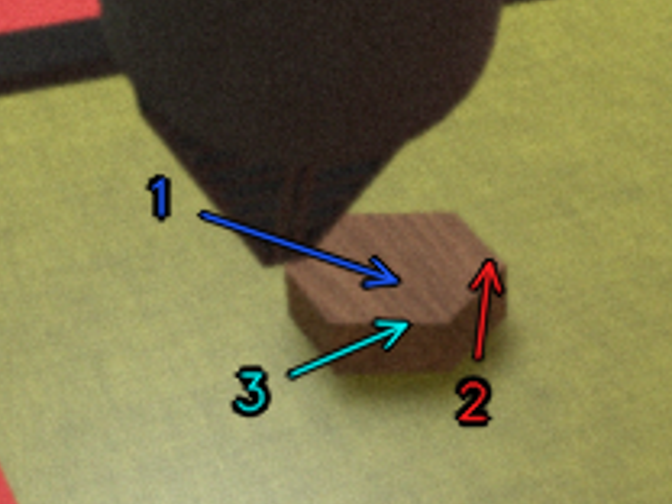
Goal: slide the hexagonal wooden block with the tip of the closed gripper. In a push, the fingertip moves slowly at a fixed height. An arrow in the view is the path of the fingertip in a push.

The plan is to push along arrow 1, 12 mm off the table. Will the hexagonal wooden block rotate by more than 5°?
No
